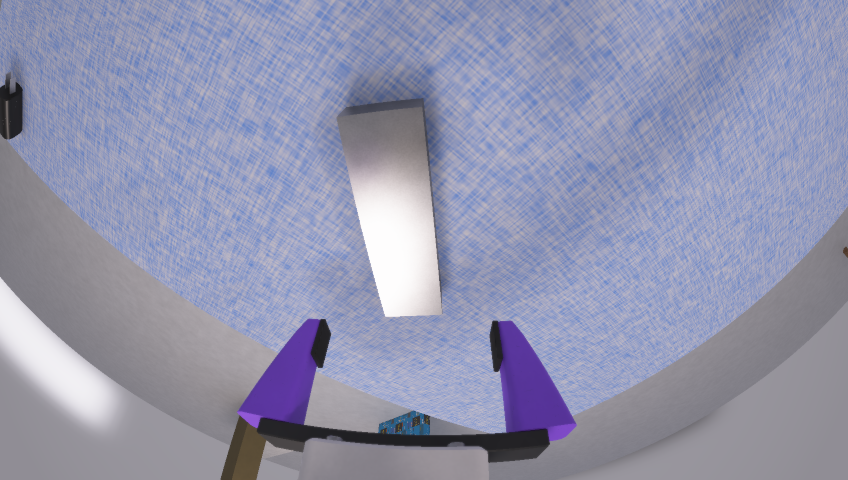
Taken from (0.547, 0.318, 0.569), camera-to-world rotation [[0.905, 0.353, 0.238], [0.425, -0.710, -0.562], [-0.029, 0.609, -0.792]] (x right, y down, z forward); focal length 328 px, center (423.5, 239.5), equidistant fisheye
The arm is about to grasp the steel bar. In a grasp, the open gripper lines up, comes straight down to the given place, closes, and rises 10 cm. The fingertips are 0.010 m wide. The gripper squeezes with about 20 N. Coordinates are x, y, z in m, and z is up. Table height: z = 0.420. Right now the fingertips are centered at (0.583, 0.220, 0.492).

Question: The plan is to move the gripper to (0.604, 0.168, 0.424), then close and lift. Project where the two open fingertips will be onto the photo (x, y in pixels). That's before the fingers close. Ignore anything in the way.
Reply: (364, 297) and (461, 297)

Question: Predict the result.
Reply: It swings in the fingers, since they grip too far from its center of mass.
